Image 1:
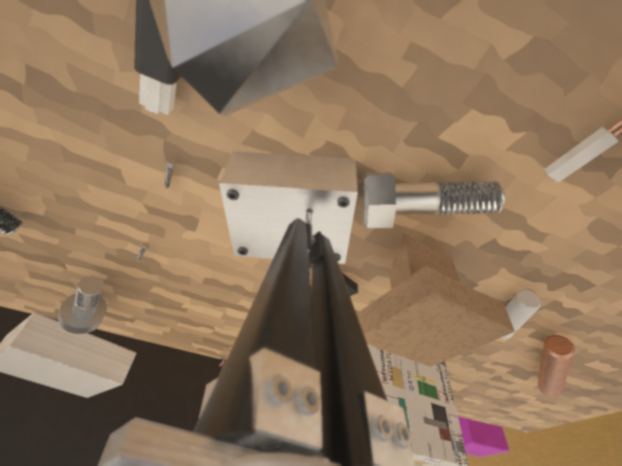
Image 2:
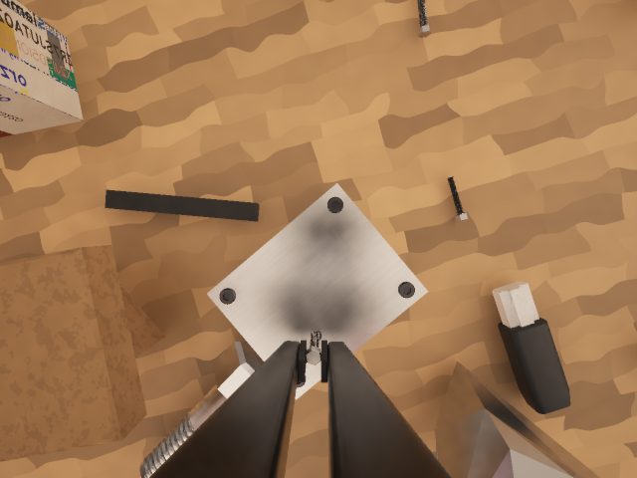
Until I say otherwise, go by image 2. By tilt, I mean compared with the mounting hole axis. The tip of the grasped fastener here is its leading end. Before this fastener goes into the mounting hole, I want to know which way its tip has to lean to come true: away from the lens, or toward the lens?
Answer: Away from the lens

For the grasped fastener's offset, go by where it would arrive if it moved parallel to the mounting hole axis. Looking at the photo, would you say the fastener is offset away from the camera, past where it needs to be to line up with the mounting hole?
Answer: No

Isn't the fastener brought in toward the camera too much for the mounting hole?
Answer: Yes
